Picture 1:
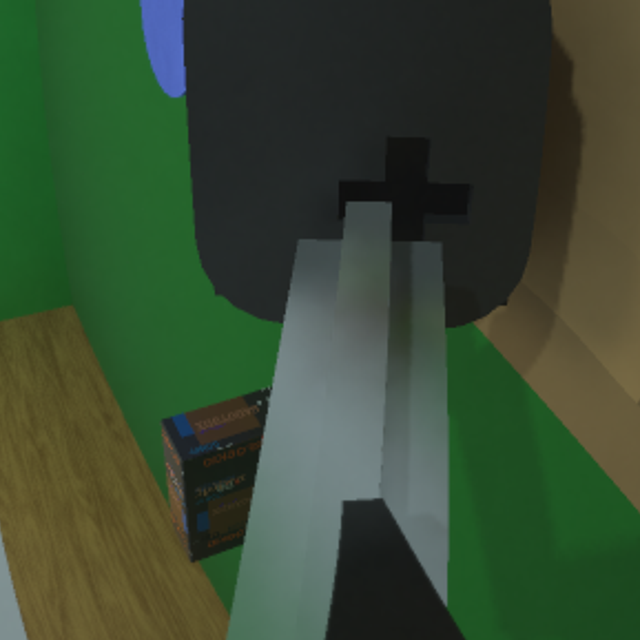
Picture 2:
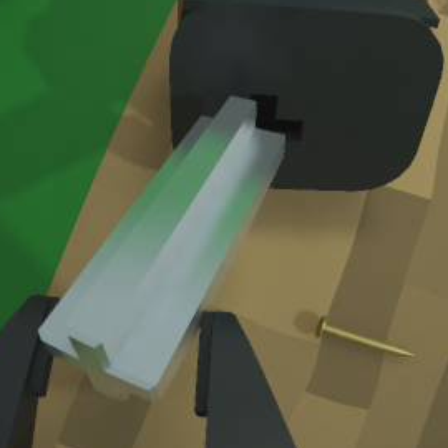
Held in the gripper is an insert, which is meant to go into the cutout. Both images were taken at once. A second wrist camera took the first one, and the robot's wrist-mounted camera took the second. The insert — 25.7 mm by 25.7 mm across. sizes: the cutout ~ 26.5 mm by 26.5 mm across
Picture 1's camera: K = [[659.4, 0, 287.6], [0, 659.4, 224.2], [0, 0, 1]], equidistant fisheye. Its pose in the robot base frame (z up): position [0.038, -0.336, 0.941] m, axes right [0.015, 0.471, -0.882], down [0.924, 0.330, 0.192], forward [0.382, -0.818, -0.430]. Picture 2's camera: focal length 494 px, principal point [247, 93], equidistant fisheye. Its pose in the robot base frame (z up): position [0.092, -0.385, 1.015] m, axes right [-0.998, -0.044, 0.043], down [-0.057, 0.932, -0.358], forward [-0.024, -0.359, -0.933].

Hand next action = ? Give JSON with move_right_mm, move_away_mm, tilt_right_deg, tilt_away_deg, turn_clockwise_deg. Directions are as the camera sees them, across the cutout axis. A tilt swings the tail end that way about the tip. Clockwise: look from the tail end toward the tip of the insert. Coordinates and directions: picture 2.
{"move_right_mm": 5.3, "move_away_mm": 7.1, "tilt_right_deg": 19, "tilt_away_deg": 3, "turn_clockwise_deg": 2}
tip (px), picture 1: [370, 251]
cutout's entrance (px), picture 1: [405, 202]
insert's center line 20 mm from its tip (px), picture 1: [364, 336]
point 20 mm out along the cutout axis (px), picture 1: [410, 244]
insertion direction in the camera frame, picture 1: [0.12, -0.38, 0.92]
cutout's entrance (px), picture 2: [261, 129]
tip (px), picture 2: [243, 133]
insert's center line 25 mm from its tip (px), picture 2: [210, 187]
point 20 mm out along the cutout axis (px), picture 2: [261, 171]
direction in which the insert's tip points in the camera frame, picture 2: [0.34, -0.49, 0.80]
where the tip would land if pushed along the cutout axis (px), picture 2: [244, 111]
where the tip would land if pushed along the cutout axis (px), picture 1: [370, 228]
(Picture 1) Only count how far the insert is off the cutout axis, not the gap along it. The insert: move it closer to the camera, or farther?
Closer
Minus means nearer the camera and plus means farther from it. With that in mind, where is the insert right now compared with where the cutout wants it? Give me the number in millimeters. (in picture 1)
+5 mm
